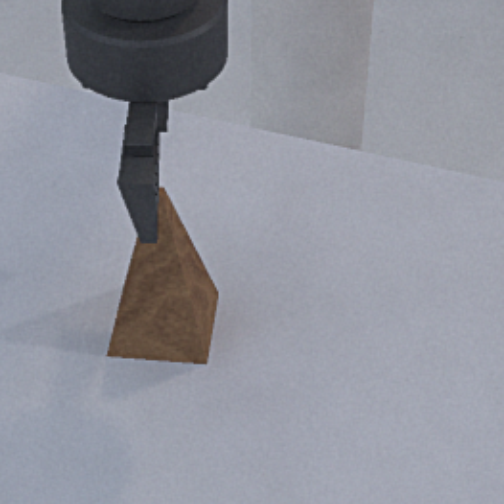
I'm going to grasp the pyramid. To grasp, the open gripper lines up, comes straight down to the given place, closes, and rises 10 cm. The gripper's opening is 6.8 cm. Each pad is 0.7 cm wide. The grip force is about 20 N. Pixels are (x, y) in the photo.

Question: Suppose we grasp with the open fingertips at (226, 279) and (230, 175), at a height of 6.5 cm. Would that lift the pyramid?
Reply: No.
